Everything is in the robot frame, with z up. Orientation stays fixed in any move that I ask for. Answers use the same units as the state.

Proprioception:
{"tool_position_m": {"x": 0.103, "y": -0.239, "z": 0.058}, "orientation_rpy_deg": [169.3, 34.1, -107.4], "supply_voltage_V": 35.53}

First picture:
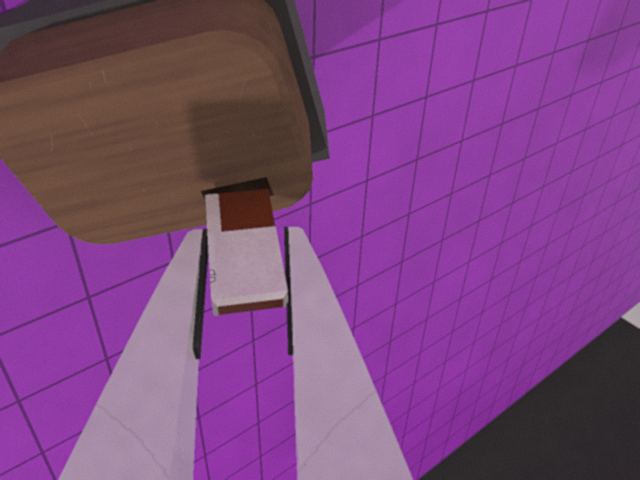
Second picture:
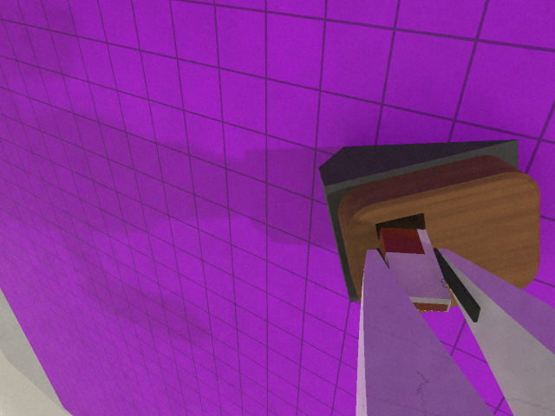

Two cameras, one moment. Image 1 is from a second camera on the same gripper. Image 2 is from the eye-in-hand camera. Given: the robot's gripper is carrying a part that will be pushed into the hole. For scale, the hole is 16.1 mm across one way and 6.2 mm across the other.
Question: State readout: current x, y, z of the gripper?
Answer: {"x": 0.103, "y": -0.239, "z": 0.058}
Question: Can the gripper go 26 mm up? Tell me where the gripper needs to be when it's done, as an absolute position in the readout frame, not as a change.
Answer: {"x": 0.103, "y": -0.239, "z": 0.084}
